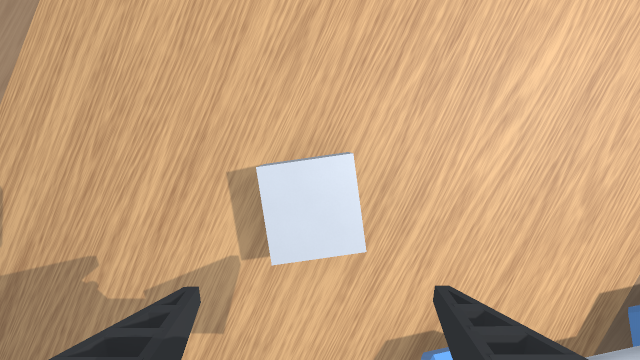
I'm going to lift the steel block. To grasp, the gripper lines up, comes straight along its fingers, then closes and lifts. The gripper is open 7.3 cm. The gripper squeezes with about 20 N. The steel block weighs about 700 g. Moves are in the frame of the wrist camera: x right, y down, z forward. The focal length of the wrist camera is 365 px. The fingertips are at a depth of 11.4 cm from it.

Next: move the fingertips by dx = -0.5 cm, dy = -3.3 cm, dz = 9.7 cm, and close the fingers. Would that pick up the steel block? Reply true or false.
true
